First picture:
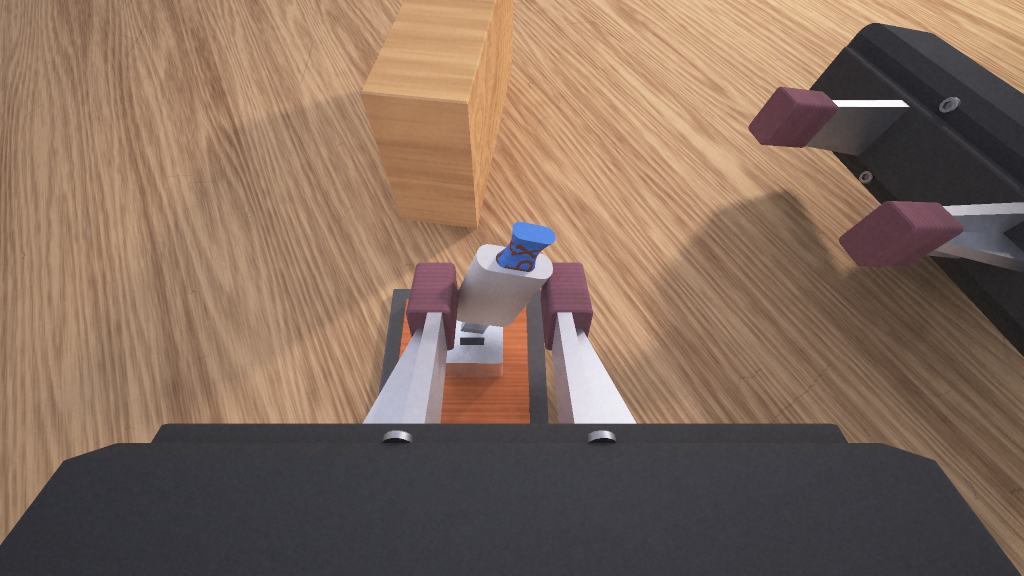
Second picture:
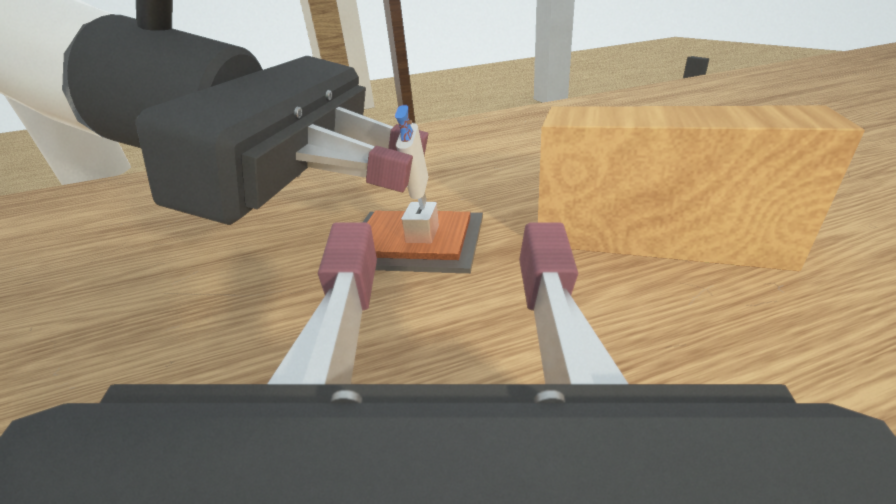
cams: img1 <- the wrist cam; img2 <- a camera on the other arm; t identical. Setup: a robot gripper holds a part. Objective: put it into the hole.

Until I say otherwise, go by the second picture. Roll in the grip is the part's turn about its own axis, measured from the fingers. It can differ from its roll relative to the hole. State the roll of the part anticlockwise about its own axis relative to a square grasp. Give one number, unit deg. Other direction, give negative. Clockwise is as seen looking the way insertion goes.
0

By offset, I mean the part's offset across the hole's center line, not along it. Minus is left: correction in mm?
-3 mm

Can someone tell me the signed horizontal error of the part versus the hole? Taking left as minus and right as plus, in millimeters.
+3 mm

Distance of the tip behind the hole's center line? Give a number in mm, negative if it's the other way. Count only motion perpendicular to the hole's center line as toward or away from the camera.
-1

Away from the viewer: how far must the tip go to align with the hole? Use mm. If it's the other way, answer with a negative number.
1

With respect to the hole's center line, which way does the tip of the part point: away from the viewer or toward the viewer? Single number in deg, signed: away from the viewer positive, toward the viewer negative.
17

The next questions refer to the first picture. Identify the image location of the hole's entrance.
x=472, y=341

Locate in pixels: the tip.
x=471, y=329

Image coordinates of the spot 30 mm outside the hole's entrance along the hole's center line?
x=466, y=302

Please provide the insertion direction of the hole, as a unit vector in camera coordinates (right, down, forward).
[0.00, 0.48, 0.88]

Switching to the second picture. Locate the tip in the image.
x=423, y=204

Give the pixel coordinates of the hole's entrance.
x=419, y=210

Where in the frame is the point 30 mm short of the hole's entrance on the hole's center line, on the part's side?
x=412, y=159

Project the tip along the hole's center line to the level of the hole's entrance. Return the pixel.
x=424, y=210

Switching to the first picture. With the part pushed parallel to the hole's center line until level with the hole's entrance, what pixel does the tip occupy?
x=472, y=333

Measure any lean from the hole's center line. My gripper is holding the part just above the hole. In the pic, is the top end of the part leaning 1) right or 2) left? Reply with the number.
1

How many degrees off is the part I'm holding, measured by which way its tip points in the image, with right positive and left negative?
-17°

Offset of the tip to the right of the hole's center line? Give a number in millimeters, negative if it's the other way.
0
